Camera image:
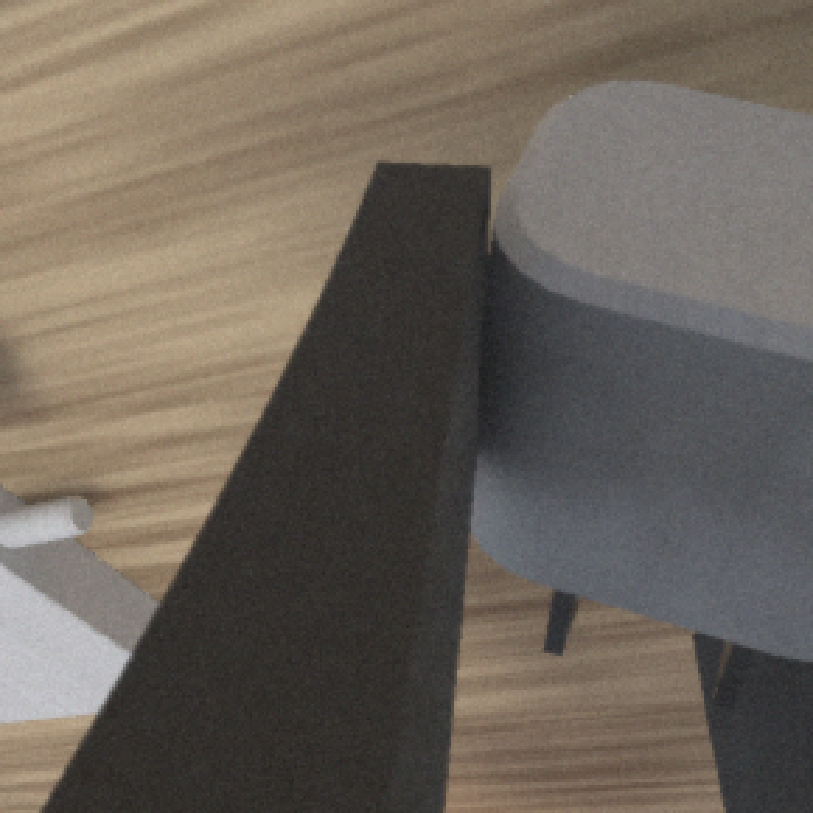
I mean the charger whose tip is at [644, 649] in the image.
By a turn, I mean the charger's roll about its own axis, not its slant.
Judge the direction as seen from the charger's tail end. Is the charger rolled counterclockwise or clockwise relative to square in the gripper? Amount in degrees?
clockwise, 12.7°

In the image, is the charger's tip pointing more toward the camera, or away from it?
away

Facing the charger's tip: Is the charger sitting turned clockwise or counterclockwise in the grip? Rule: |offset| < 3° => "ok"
counterclockwise
